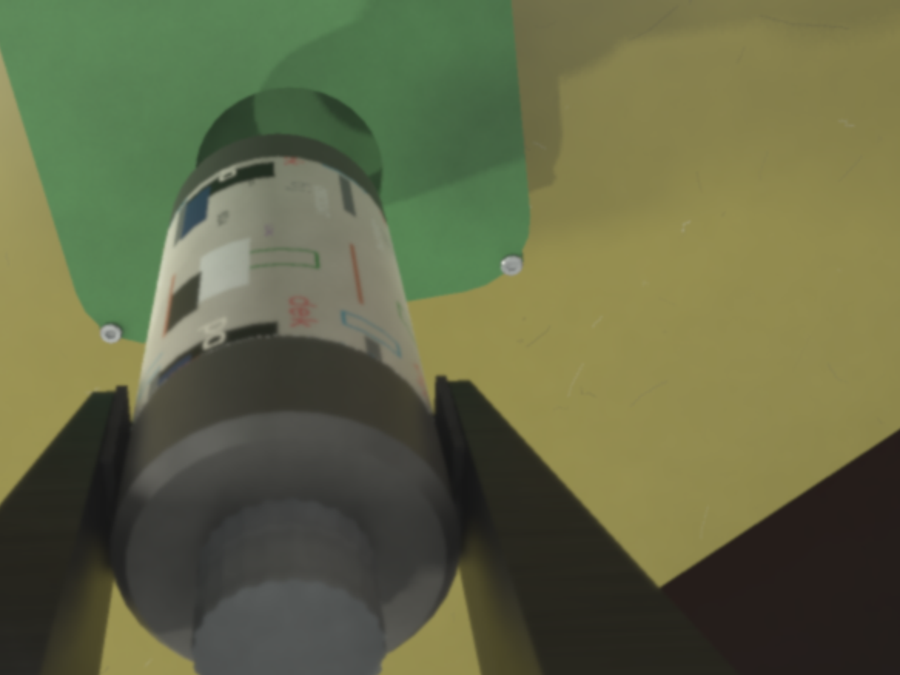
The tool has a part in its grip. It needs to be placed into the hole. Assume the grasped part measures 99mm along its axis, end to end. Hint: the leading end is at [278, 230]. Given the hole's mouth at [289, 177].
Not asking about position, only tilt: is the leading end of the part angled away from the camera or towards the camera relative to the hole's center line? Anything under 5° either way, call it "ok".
ok
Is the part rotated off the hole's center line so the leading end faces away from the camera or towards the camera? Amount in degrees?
0.2° away
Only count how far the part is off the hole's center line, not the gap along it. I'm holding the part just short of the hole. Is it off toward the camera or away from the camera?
It's off toward the camera.
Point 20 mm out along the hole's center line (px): [291, 216]
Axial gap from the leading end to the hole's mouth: 37.5 mm
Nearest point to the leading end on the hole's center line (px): [293, 255]
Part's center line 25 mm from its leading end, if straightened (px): [279, 297]
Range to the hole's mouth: 23.5 cm
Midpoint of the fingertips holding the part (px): [283, 433]
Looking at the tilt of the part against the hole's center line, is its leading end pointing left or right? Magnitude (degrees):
0.1° left
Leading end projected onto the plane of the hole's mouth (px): [276, 155]
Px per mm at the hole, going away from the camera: 4.2
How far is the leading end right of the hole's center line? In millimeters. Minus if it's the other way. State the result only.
-2.7
